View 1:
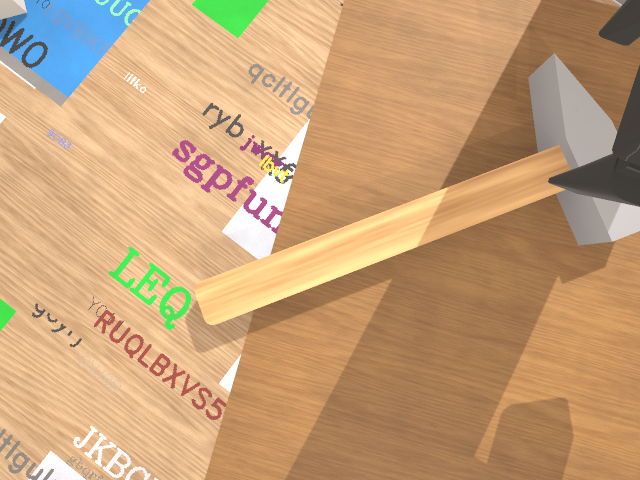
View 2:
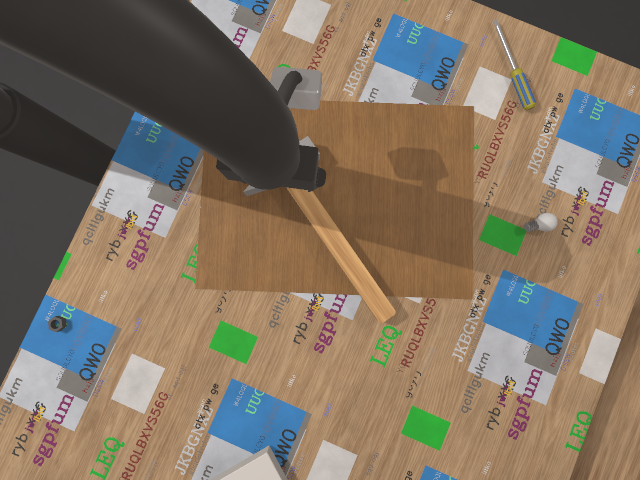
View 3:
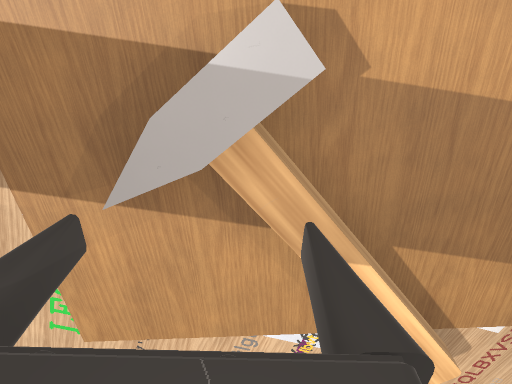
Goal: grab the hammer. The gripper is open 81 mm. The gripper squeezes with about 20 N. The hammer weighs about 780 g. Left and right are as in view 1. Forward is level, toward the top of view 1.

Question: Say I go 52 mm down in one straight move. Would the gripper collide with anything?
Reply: Yes
